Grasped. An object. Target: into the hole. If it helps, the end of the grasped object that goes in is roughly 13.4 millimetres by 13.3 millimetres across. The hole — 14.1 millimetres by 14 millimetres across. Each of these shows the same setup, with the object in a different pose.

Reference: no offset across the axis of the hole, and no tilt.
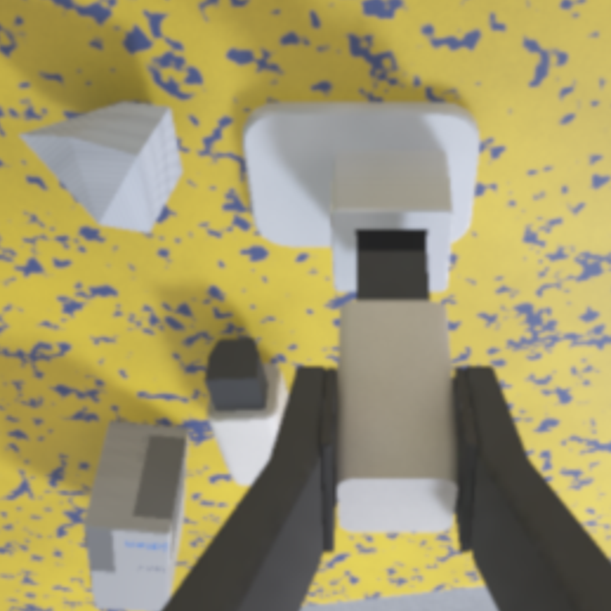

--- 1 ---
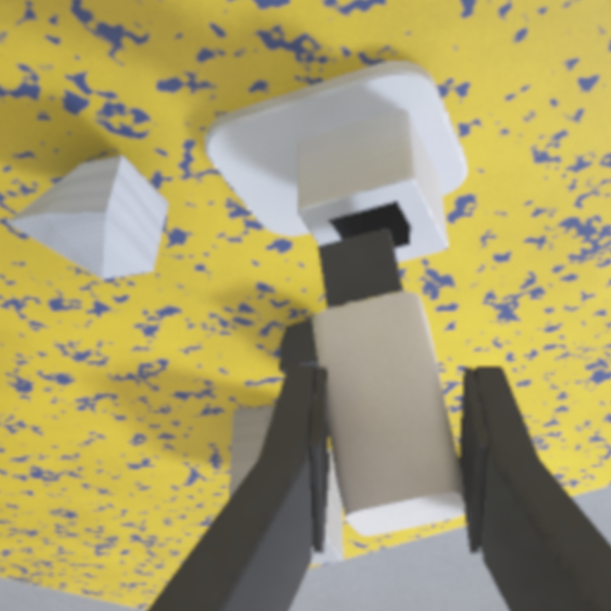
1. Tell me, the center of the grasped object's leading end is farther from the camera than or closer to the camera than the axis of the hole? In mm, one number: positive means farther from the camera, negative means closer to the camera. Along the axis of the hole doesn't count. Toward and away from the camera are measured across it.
-2
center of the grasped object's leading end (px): x=359, y=254
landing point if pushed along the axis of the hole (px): x=358, y=225

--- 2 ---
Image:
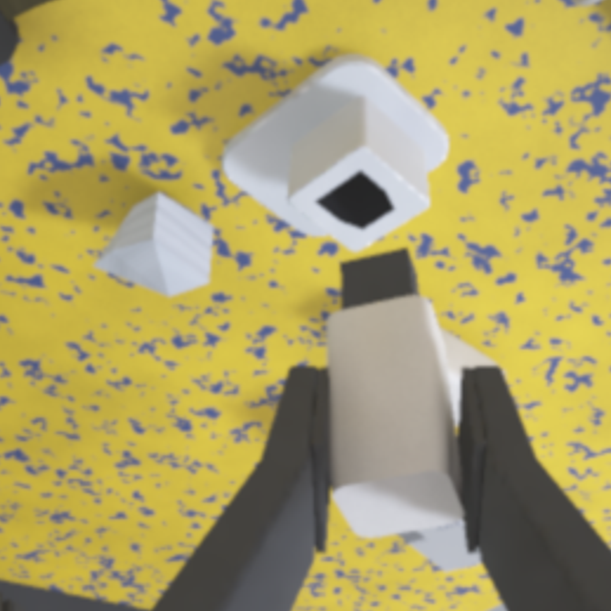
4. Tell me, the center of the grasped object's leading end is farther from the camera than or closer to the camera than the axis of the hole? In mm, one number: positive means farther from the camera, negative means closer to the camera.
-6
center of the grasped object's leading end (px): x=382, y=276
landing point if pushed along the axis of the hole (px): x=379, y=181

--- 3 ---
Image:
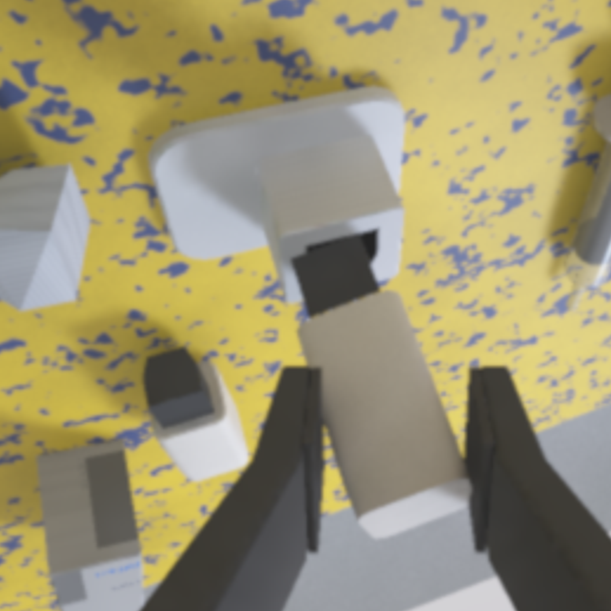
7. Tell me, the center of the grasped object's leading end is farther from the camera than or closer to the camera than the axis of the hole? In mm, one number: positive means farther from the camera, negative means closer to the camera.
0
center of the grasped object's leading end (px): x=332, y=262
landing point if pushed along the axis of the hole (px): x=332, y=262
